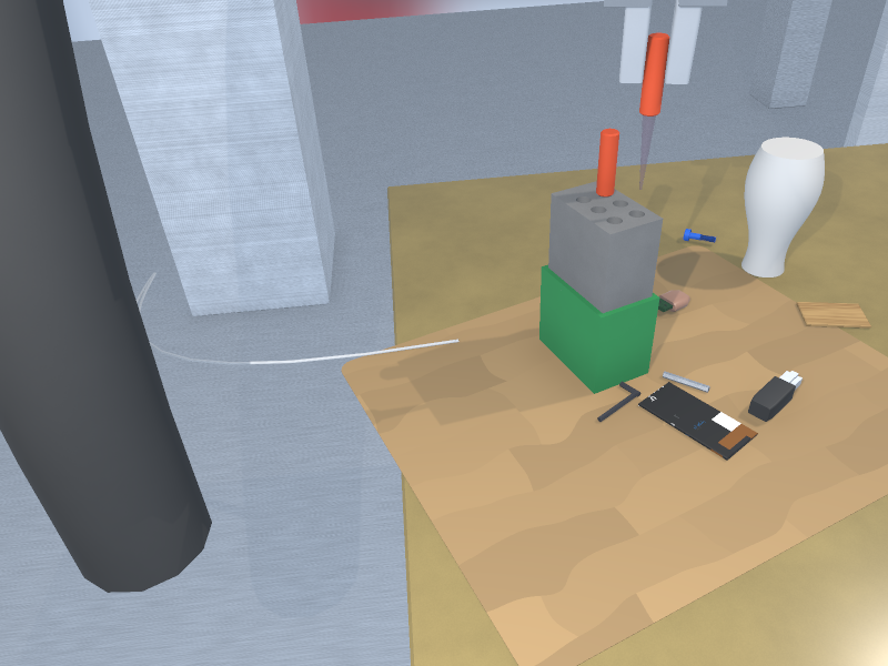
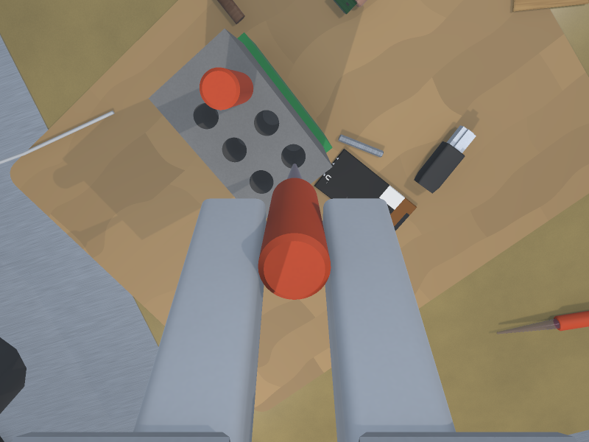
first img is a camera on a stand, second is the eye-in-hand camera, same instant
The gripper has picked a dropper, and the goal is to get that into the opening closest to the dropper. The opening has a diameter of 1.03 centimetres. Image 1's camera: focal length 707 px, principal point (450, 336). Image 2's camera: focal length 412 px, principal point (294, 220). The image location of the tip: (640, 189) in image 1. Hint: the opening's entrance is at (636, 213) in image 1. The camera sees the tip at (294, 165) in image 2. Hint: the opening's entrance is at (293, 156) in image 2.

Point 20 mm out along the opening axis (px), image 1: (640, 185)
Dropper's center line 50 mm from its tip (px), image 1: (649, 111)
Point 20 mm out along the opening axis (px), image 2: (293, 165)
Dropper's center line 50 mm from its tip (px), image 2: (294, 200)
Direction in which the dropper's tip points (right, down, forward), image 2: [0.00, -0.31, 0.95]
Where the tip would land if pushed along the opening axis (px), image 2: (294, 157)
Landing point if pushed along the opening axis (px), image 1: (637, 214)
